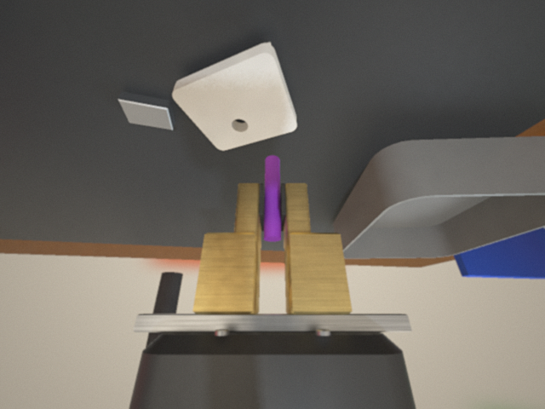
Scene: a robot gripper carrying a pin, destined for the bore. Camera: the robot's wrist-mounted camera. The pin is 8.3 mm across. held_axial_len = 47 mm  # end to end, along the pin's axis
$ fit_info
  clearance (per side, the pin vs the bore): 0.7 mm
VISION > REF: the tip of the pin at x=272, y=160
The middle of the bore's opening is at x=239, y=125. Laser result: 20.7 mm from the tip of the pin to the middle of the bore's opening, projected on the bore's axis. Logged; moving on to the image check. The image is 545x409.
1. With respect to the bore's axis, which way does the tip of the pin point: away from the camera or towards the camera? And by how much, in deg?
0 degrees
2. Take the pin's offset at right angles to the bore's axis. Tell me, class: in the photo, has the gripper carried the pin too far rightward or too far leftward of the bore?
It has carried it too far rightward.
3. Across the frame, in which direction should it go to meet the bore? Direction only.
left
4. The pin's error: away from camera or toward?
Away from the camera.
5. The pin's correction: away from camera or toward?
Toward the camera.
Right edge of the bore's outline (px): x=248, y=126
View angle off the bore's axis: 43 degrees
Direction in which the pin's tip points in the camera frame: [0.00, -0.89, 0.45]
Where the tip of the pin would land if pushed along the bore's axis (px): x=272, y=133
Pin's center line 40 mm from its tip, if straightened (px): x=272, y=225
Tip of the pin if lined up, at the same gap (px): x=237, y=152
